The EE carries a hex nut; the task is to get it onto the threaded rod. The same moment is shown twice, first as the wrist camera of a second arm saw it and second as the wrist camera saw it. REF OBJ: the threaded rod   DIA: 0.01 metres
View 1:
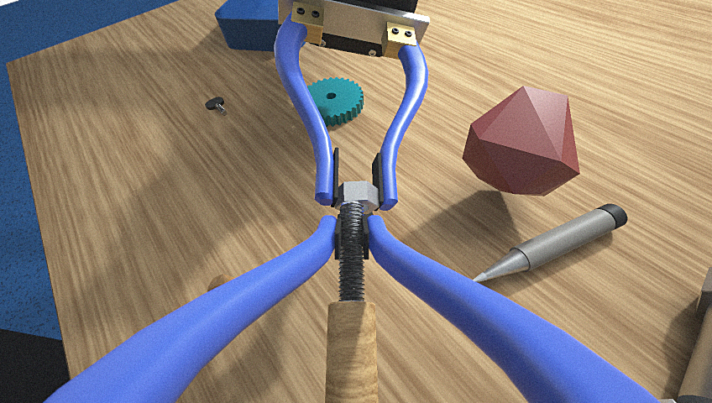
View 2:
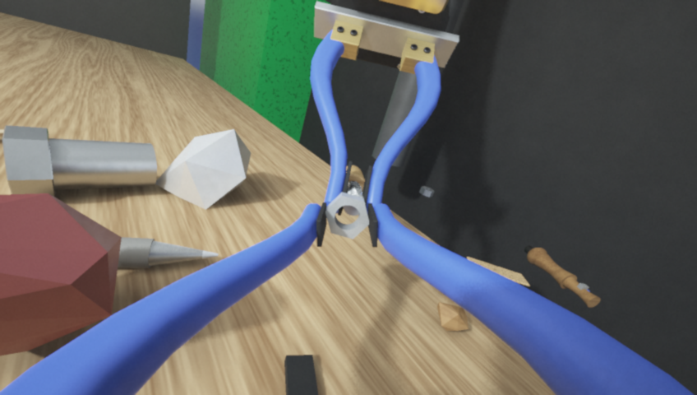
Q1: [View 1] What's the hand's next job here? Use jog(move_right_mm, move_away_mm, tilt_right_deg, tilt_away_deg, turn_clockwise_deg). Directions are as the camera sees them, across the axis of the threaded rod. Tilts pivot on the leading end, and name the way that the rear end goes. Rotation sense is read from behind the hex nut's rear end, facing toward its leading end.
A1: jog(-2.1, -3.7, 1, 2, 0)
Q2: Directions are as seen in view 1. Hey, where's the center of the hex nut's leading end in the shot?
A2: (356, 208)
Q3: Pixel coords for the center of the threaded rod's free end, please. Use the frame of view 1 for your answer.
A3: (351, 205)
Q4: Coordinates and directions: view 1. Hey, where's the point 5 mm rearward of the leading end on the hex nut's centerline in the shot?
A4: (356, 197)
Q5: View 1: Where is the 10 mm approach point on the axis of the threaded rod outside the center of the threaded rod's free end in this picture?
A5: (351, 183)
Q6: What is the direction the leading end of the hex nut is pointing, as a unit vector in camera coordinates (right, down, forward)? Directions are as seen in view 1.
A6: [0.01, 0.93, -0.38]
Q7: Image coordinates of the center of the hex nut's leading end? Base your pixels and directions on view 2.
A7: (347, 212)
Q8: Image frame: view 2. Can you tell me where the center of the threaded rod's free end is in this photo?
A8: (353, 205)
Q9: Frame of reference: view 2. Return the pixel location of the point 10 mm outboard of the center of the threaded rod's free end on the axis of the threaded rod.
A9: (354, 211)
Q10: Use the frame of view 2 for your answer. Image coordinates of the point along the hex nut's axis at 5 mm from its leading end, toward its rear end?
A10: (347, 215)
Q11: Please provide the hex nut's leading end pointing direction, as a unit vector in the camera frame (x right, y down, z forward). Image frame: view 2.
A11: [-0.01, -0.19, 0.98]
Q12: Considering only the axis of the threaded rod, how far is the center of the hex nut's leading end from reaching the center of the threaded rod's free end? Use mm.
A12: 0.4 mm
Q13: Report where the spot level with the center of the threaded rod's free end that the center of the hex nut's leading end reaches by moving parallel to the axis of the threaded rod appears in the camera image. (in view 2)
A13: (347, 212)
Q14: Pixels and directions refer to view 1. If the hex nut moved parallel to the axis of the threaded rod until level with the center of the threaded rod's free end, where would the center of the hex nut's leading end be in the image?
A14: (356, 209)
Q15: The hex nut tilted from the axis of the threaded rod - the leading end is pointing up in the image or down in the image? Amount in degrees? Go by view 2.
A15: down, 1.5 degrees
